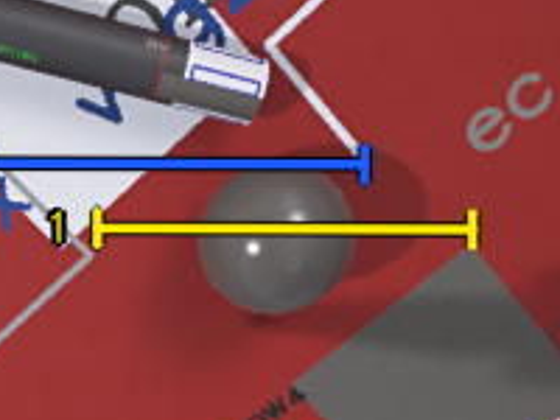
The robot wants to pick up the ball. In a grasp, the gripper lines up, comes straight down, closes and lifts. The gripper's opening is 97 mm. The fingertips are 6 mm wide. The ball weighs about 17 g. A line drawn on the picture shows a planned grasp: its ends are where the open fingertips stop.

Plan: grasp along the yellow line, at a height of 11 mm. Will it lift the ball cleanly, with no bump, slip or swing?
Yes
